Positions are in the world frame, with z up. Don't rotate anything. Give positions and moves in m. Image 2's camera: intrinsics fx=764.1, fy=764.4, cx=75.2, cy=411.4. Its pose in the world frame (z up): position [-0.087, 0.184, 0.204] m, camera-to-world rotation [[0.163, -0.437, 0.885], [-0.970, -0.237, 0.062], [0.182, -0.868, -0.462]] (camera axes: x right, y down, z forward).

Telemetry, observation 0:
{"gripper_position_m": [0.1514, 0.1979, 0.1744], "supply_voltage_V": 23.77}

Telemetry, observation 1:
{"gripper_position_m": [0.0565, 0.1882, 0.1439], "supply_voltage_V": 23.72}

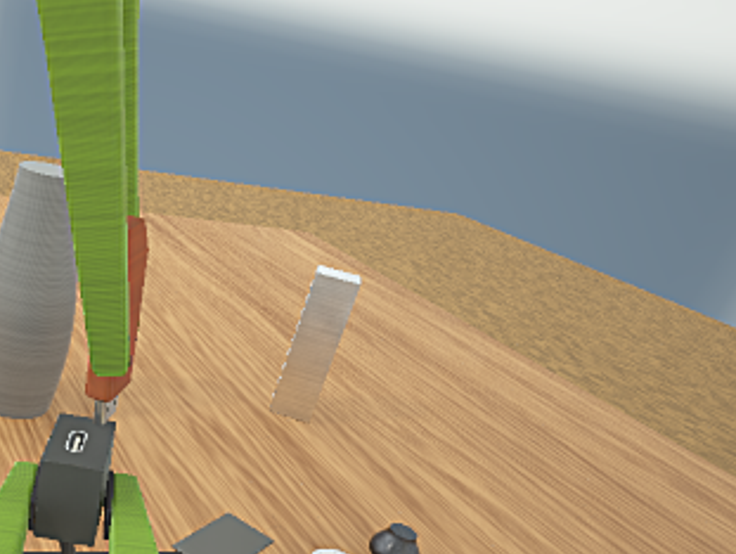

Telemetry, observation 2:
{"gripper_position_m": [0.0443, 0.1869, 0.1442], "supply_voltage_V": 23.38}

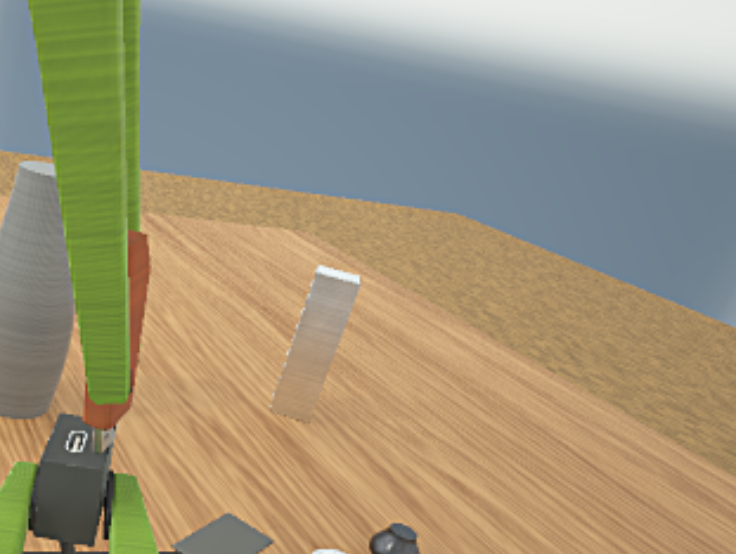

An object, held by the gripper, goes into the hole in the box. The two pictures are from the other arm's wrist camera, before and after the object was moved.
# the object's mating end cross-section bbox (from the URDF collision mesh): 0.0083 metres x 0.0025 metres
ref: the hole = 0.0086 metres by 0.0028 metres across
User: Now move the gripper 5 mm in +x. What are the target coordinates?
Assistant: [0.0493, 0.1869, 0.1442]
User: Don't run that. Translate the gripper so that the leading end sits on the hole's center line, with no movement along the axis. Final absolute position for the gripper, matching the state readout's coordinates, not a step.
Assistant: [0.0453, 0.1924, 0.1437]
